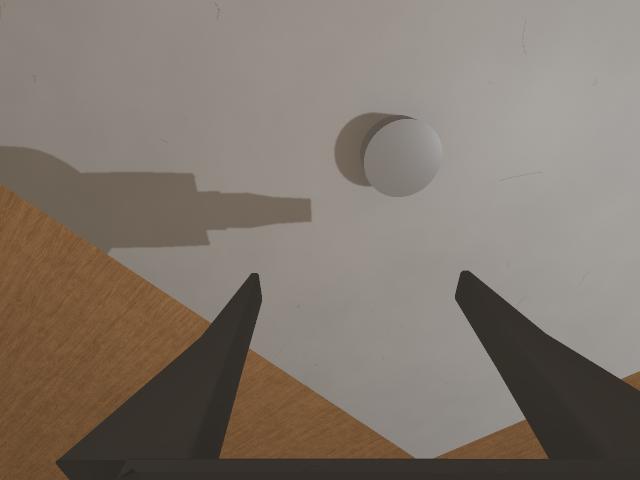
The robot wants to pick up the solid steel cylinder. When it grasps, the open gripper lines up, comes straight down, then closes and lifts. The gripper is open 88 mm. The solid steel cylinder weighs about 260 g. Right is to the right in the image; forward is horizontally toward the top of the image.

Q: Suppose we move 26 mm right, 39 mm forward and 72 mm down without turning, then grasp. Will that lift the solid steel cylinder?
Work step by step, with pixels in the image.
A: Open fingertips: (320, 161) and (467, 158)
Their height above the table: 15 mm
Way in: clear.
The fingers overlap it by 6 mm from their tips.
Width at the pads: 44 mm
Once gripped, the pads press on it head-on.
Weight: about 260 g
Center of mass: (398, 156), 1 mm horizontally from the middle of where it's gripped
The pads can hold that.
Answer: Yes.

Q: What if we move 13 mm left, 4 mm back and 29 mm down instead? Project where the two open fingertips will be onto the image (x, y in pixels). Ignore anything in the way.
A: (247, 260) and (410, 258)

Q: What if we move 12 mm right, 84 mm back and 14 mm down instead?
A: (296, 381) and (438, 380)

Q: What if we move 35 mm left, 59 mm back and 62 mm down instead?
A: (236, 298) and (356, 297)

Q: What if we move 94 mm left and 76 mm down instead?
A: (144, 217) and (273, 215)

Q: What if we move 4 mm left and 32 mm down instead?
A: (264, 250) and (426, 248)

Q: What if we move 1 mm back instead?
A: (260, 287) and (457, 285)

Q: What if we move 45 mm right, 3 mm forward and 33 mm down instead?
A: (353, 245) and (517, 243)

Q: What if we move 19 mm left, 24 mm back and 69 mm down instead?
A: (255, 254) and (382, 252)
